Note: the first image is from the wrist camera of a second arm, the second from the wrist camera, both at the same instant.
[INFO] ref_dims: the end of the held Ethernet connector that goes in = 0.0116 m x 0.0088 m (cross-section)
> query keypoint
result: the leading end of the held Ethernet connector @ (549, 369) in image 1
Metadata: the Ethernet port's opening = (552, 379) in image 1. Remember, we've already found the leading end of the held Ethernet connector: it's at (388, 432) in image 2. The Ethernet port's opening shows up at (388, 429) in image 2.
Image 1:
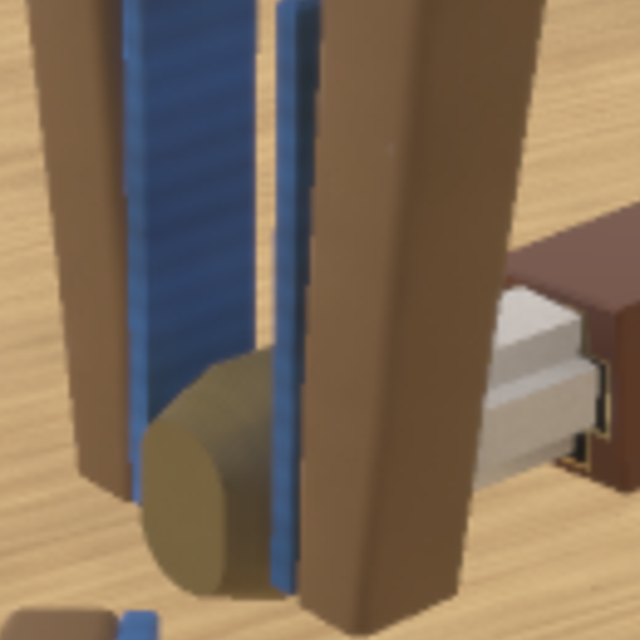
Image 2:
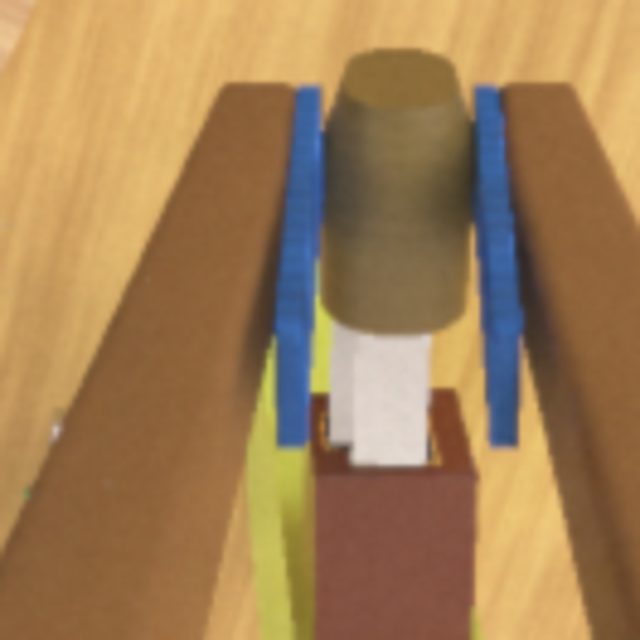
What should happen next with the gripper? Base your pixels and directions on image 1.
Roll the held Ethernet connector 6° counterclockwise, as seen from its rear end. Shift the held Ethernet connector 0.8 mm down in the image and 0.5 mm away from the camera. Then slide it straight in.
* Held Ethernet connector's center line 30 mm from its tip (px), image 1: (246, 484)
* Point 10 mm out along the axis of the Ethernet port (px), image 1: (457, 419)
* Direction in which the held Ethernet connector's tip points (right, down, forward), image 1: [0.74, -0.34, 0.58]
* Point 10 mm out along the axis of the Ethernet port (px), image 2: (389, 335)
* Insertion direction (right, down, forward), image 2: [-0.02, 0.91, 0.42]
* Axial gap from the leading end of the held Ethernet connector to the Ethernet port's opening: 0.3 mm
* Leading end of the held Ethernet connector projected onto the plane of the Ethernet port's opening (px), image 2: (388, 435)
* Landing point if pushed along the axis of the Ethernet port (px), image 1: (552, 367)
